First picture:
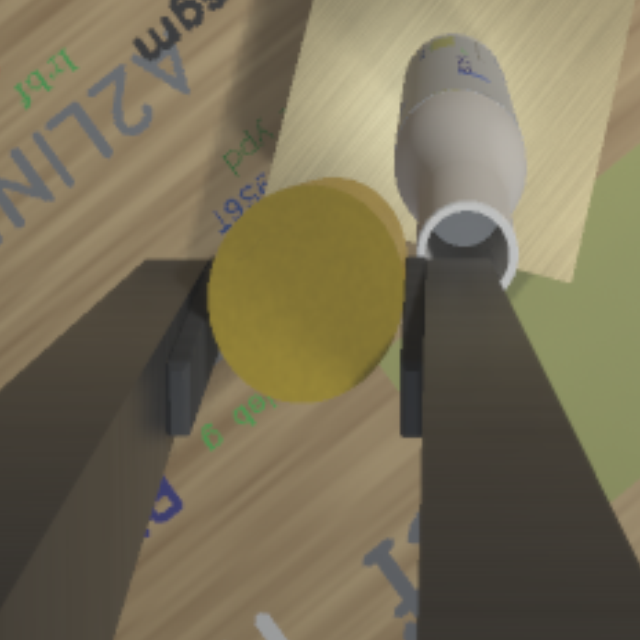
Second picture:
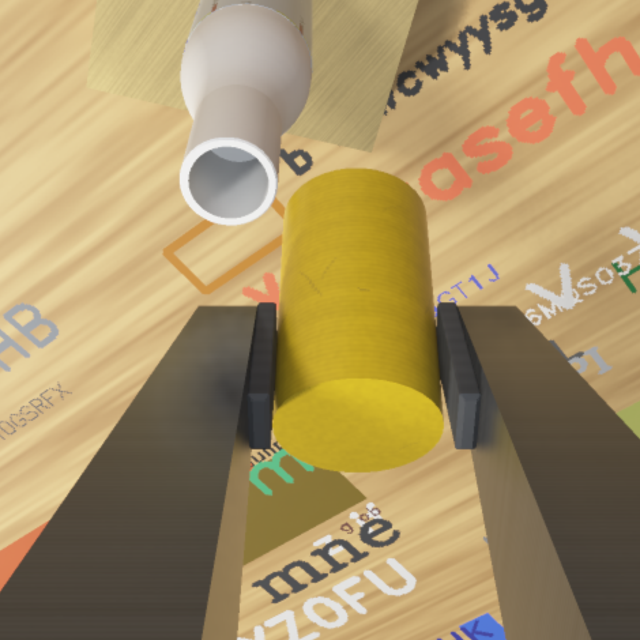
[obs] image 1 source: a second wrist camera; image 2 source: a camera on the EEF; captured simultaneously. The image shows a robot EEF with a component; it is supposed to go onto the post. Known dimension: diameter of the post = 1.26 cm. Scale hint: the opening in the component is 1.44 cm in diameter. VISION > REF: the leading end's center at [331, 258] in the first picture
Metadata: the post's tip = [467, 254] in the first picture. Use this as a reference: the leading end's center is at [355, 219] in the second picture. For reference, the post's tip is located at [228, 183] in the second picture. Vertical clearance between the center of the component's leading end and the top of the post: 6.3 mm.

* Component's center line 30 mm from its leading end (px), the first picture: [306, 290]
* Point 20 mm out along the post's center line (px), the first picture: [473, 327]
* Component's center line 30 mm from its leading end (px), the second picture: [357, 425]
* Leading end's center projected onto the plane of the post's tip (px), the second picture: [353, 196]
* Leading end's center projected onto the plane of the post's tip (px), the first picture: [336, 238]
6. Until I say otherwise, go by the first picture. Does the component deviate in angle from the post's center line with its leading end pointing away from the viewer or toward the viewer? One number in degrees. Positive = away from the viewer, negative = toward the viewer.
15
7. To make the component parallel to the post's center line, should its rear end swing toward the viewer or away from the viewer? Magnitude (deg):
Away, 15°
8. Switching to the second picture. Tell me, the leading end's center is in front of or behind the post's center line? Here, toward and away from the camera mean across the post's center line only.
Behind
